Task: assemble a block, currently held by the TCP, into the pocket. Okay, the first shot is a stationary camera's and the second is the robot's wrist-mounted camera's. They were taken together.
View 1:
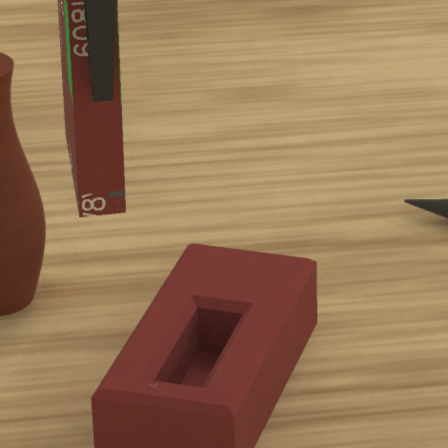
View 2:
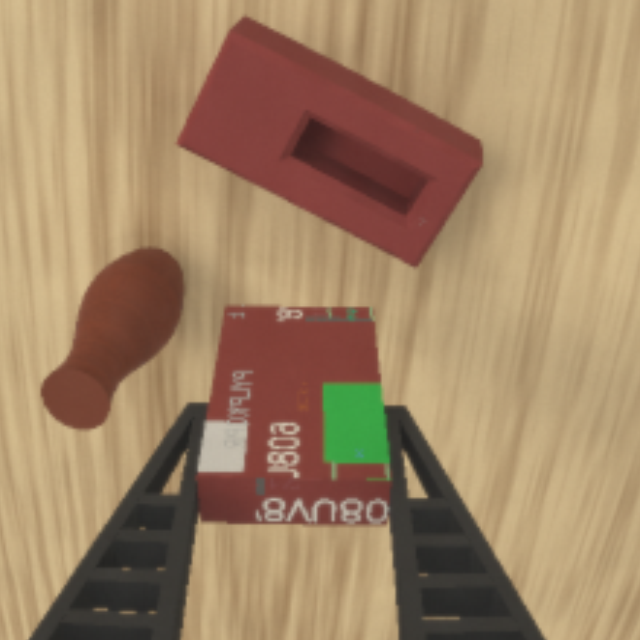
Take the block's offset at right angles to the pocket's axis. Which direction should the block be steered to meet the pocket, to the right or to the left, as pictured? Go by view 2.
It should be steered to the right.
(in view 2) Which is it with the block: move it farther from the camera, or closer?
Move it closer to the camera, 21.8 mm.
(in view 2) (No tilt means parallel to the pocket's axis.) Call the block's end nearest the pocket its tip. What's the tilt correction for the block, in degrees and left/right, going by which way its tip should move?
8° right
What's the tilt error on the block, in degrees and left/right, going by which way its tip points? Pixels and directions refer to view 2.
8° left
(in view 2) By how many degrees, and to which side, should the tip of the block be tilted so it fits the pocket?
8° to the right
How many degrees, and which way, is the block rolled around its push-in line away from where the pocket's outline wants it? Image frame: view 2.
26° counterclockwise.
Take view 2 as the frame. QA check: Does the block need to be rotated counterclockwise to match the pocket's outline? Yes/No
No
